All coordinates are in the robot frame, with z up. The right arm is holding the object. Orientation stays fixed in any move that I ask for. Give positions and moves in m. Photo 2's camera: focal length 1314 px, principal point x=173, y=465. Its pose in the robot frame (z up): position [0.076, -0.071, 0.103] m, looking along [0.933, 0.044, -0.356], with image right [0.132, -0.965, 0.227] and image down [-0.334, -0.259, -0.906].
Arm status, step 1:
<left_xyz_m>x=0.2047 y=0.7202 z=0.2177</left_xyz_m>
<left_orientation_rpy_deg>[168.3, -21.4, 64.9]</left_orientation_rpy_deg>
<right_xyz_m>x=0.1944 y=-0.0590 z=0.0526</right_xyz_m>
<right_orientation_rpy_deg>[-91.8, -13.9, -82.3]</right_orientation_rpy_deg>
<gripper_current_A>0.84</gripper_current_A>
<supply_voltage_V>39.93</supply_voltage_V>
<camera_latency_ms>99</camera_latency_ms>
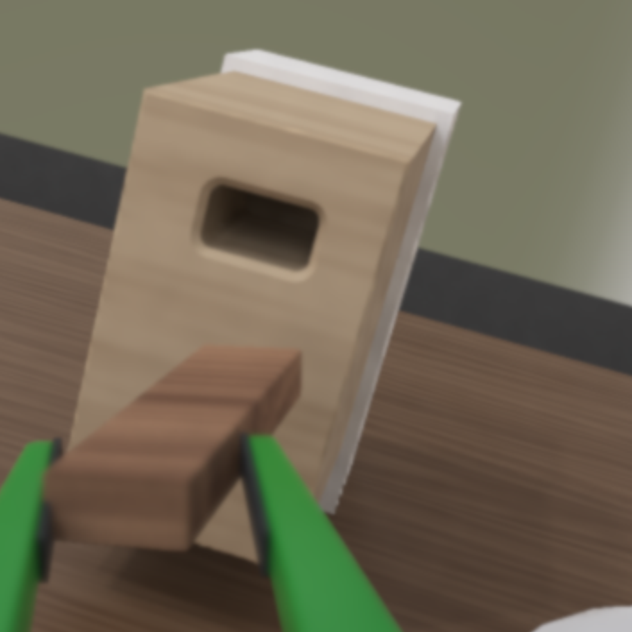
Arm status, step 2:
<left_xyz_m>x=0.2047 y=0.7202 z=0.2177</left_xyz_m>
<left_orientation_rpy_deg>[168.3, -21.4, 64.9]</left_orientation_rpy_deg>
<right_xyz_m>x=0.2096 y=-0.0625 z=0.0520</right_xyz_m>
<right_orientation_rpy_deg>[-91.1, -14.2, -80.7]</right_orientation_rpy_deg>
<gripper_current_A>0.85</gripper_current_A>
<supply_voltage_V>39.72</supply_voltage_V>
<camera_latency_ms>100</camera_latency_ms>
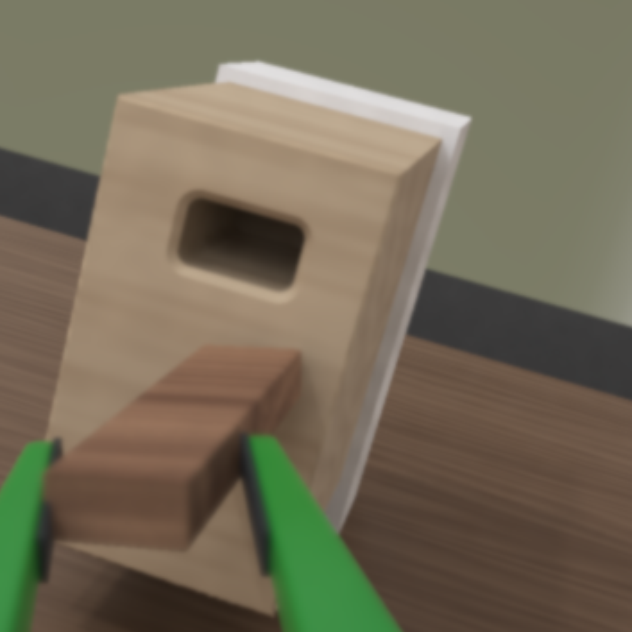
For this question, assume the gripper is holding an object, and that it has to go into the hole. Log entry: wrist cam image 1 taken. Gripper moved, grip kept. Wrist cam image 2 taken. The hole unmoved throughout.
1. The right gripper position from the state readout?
x=0.2096 y=-0.0625 z=0.0520
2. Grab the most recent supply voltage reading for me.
39.72 V
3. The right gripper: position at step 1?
x=0.1944 y=-0.0590 z=0.0526
